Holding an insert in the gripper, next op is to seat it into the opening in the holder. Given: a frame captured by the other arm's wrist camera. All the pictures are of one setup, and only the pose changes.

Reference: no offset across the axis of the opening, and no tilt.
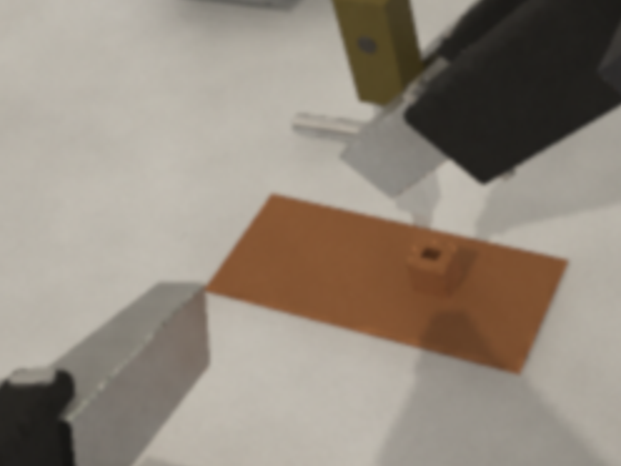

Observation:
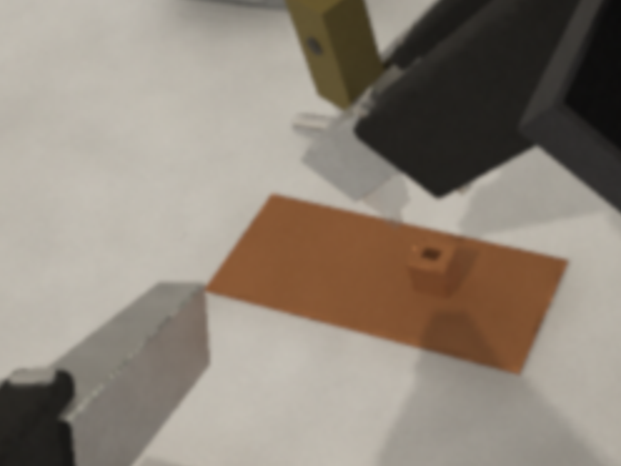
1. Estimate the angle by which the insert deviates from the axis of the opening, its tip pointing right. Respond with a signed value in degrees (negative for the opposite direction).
2
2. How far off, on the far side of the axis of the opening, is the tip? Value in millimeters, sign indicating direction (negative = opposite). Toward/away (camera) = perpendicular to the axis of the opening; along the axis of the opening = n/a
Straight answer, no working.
-1.6
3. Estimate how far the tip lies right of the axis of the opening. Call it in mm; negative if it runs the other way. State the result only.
-6.1
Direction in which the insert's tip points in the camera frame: [0.12, 0.65, 0.75]

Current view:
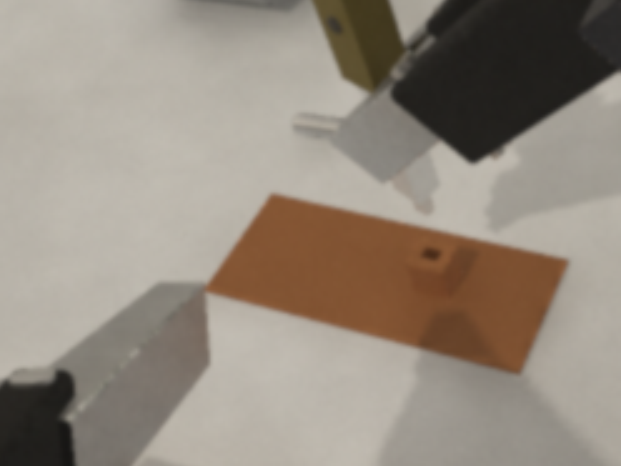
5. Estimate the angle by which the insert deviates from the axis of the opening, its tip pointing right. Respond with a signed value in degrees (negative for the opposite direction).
5
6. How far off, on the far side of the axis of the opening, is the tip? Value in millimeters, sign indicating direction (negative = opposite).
-0.8
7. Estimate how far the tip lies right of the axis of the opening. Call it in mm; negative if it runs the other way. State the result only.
1.0
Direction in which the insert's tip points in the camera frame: [0.19, 0.67, 0.71]

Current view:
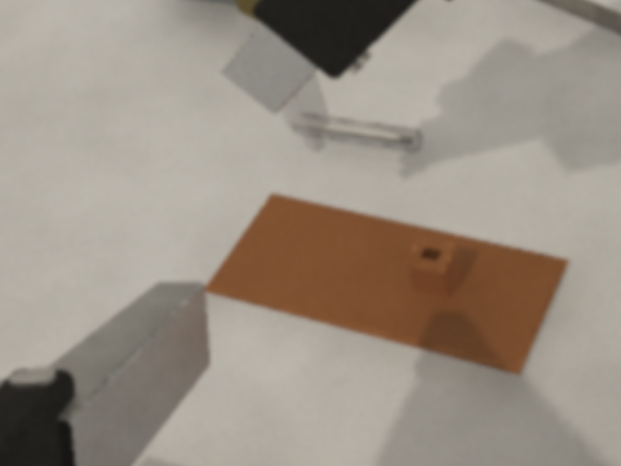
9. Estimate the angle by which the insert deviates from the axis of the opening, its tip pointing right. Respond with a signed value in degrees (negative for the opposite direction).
0
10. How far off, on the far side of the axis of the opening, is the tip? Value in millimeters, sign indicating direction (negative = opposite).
21.7
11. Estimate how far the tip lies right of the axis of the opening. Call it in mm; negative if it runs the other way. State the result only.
-17.7
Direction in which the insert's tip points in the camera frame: [0.10, 0.68, 0.72]

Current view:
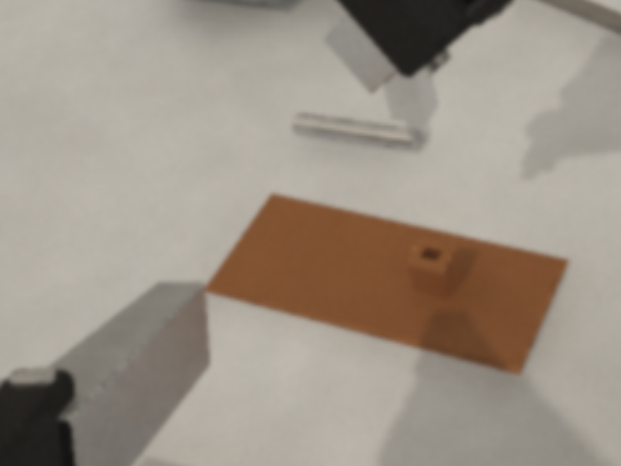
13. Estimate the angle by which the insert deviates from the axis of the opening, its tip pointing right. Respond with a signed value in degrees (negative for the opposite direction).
1
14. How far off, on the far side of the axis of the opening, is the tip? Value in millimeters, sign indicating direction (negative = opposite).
3.9
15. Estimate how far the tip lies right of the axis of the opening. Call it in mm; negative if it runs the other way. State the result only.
3.3
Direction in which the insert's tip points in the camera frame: [0.13, 0.71, 0.69]

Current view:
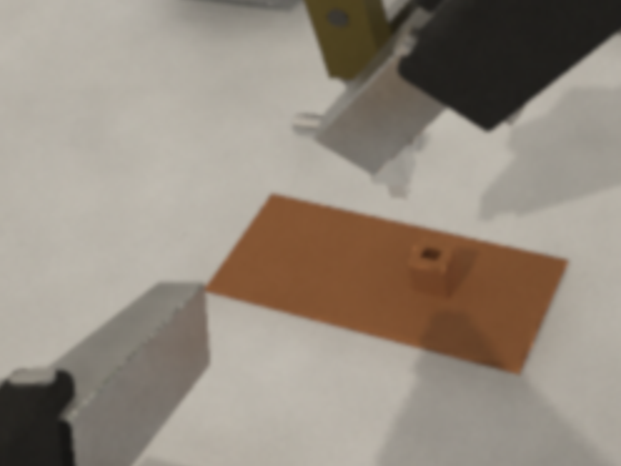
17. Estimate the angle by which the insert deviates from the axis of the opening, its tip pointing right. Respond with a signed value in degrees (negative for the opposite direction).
1
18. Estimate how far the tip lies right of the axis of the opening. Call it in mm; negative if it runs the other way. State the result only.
-3.3
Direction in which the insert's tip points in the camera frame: [0.11, 0.63, 0.77]

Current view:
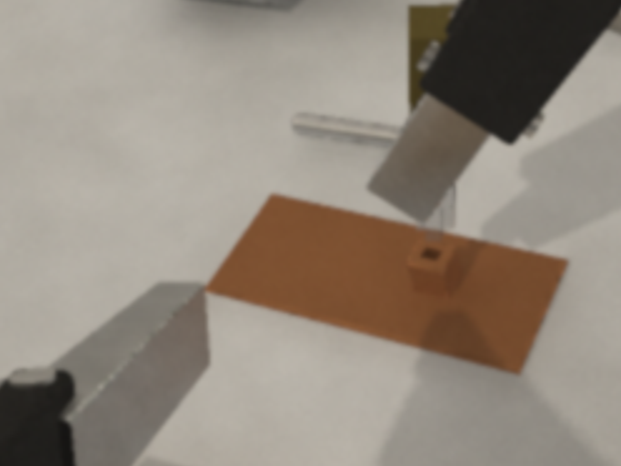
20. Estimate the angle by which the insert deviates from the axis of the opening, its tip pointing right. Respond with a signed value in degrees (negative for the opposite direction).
-8
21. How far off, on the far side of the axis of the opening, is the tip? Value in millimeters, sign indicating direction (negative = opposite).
-0.8
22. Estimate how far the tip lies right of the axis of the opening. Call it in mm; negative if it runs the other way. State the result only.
1.3
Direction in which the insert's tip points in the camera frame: [-0.06, 0.63, 0.77]

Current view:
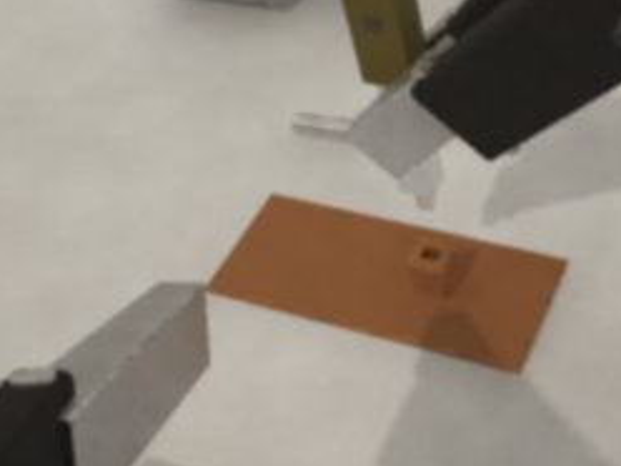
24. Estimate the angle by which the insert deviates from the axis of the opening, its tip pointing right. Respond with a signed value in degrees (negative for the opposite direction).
0
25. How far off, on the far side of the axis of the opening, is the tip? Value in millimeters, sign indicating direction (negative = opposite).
3.0
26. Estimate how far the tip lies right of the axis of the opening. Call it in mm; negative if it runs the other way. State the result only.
1.4
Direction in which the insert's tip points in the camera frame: [0.11, 0.68, 0.72]
